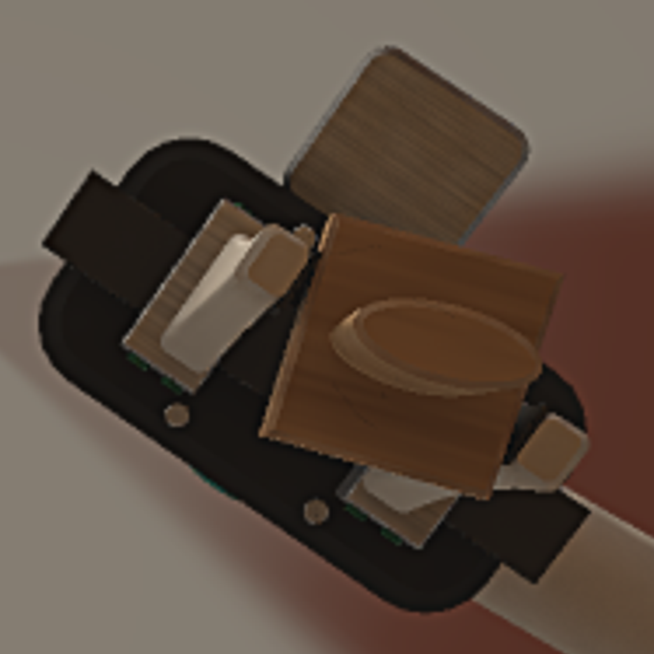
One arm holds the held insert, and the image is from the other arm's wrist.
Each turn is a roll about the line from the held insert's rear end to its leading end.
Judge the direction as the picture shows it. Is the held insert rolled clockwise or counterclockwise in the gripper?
counterclockwise

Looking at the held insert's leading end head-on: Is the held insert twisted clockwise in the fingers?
no

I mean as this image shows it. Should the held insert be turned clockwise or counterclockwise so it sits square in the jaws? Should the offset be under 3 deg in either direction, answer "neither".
clockwise

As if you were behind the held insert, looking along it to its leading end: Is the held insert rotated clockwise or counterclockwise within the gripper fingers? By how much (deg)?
18 deg clockwise
